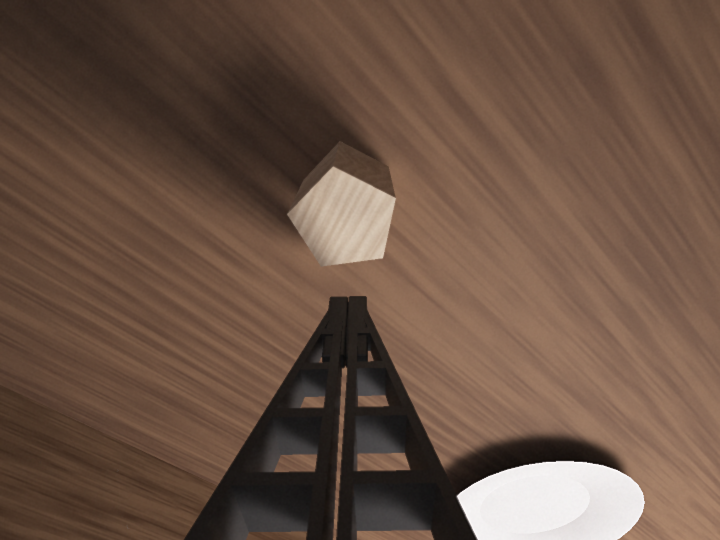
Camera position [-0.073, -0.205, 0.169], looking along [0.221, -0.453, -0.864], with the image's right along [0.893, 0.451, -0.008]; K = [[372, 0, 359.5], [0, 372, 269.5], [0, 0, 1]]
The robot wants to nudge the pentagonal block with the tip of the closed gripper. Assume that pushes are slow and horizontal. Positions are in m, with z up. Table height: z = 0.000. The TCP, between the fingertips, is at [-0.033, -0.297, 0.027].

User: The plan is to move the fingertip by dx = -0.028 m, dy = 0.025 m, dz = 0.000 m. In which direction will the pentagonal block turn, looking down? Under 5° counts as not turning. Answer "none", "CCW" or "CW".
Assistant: CW

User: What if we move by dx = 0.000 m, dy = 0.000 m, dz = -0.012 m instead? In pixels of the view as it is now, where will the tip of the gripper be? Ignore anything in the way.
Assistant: [349, 287]
